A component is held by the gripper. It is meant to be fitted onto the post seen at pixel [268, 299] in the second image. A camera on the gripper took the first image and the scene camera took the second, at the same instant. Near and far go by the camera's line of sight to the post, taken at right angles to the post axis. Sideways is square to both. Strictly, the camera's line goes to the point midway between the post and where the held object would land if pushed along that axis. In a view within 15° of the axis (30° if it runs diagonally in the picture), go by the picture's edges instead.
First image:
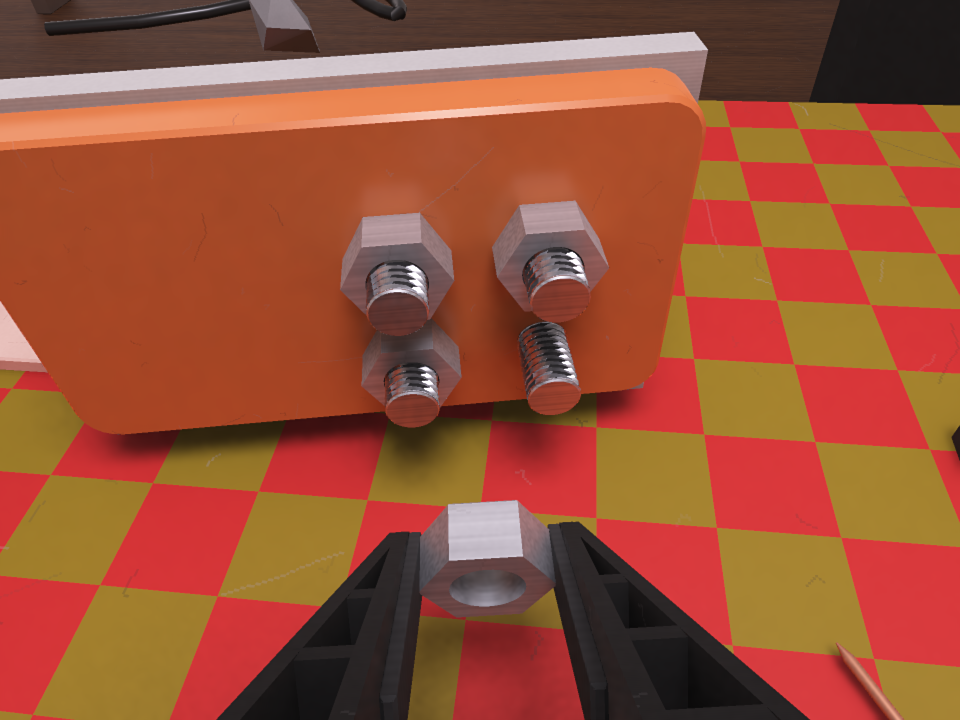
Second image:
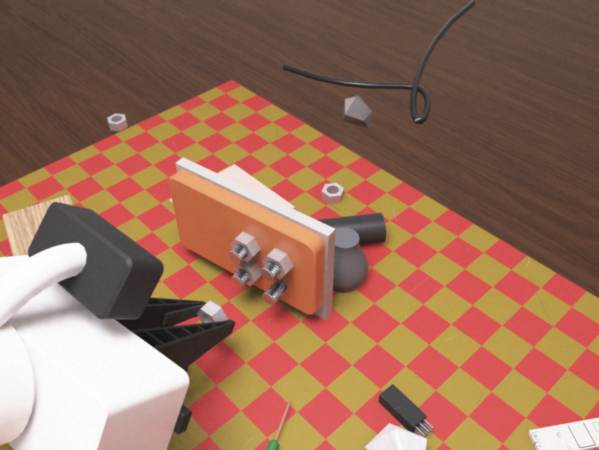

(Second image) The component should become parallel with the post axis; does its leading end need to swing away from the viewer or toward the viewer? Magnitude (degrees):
Away, 1°

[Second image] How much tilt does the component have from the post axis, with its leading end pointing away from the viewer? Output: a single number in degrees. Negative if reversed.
-1
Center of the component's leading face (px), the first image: (484, 532)
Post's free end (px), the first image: (554, 398)
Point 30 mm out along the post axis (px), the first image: (586, 547)
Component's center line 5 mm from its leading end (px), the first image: (486, 564)
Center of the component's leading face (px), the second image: (217, 312)
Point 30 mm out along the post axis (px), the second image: (238, 331)
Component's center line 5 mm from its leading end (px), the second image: (211, 317)
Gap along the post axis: 30 mm
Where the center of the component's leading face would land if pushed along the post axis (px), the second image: (248, 281)
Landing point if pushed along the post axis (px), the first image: (468, 377)
